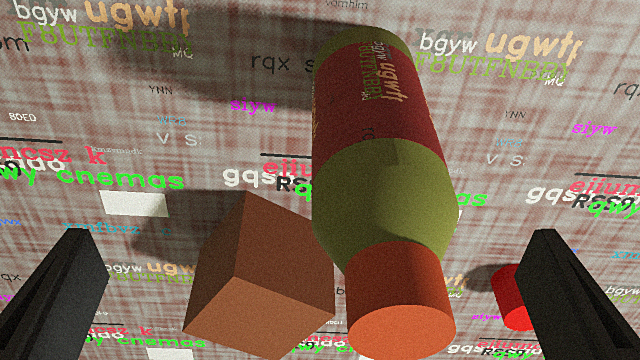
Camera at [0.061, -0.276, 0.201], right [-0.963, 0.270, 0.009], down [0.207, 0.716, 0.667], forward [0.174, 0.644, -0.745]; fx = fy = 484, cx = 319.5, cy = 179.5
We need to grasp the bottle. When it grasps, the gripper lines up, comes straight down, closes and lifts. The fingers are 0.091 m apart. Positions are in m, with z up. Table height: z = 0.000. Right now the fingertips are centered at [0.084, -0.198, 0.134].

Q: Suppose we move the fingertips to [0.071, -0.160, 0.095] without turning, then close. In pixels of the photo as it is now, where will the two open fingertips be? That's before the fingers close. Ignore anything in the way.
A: [242, 223] and [524, 223]

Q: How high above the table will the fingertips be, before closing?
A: 0.095 m

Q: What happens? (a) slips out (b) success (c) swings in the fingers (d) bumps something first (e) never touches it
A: b

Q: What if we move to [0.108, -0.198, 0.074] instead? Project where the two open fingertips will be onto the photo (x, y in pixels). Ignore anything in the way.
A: [95, 118] and [383, 119]
